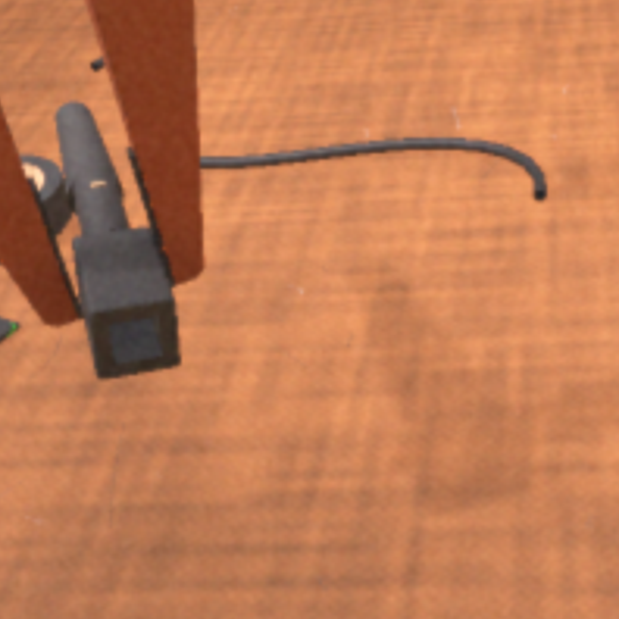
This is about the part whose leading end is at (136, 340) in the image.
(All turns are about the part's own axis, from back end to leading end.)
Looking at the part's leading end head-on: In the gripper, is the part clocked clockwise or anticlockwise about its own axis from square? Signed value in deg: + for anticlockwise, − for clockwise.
-10

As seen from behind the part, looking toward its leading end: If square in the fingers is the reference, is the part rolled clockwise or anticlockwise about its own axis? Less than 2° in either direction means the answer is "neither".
anticlockwise
